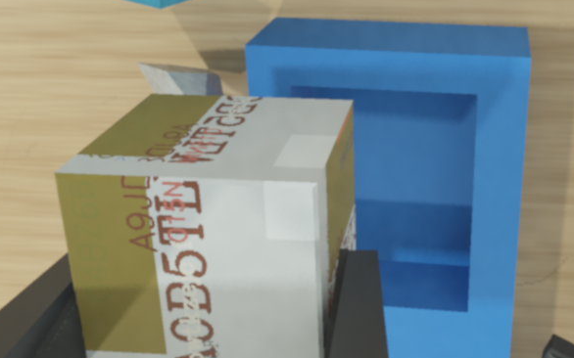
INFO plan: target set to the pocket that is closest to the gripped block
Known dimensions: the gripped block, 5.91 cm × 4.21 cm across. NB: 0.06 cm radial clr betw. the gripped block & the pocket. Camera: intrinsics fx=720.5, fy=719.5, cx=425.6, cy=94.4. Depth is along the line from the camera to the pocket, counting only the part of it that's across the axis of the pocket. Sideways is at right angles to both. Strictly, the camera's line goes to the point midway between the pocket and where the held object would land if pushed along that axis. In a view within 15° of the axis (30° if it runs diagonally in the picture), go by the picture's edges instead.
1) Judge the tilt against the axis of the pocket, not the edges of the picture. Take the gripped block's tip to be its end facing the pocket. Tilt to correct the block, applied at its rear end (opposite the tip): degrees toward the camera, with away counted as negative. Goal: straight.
-3°

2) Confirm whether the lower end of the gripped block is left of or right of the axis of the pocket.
left

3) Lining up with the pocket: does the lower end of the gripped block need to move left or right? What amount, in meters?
right, 0.025 m

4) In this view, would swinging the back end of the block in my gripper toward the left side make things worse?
No

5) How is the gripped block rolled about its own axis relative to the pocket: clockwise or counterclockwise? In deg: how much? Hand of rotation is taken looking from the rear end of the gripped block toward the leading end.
0°
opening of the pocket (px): (383, 204)
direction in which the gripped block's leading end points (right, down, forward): [0.05, -0.34, 0.94]
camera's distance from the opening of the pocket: 17.8 cm
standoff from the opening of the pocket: 0.018 m
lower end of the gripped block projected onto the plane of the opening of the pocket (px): (283, 182)
